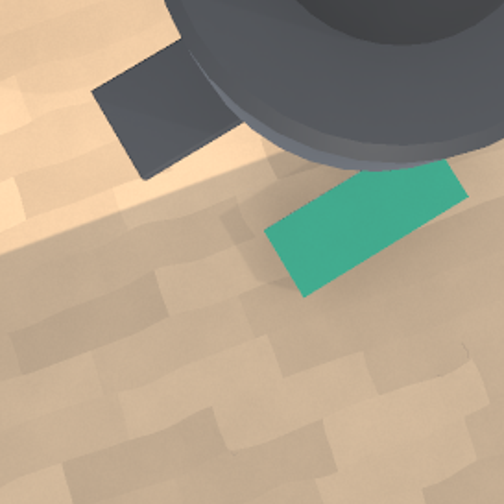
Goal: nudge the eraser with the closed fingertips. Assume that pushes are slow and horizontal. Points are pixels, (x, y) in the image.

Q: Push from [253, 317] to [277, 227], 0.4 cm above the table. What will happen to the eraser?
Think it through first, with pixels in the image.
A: In the image, it goes mostly up.
The center of mass is at [364, 213].
The push's line passes left of the center of mass.
Pushing up, left of the center of mass, turns it clockwise.
Answer: It slides, and turns clockwise by about 20° (seen from above).
